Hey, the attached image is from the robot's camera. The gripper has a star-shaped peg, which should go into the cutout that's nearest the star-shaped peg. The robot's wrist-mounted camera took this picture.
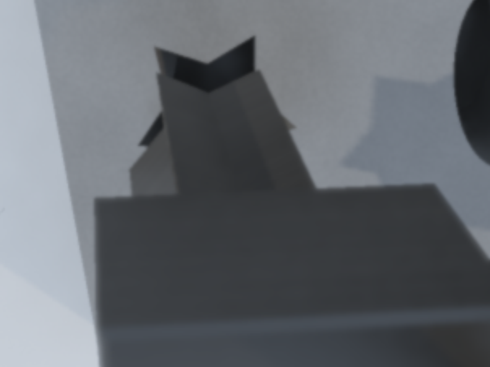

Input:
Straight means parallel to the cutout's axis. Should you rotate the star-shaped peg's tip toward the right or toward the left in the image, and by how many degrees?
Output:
Toward the right, 6°

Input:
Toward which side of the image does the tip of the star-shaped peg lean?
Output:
Left

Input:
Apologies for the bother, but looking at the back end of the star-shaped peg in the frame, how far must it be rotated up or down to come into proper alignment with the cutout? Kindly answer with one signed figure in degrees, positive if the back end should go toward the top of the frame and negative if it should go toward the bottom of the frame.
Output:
+4°

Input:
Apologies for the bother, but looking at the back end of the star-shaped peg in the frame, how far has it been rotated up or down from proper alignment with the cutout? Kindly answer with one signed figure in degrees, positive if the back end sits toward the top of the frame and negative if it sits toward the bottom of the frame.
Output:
-4°

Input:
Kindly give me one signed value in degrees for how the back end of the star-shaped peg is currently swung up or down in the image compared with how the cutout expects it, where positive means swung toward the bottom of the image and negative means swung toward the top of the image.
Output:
+4°

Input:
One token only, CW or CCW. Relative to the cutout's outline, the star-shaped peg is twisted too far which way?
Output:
CW

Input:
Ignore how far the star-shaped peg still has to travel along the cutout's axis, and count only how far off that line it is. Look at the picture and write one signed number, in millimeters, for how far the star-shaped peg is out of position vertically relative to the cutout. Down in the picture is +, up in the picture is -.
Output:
+1.0 mm

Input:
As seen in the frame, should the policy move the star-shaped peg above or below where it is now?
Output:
Above
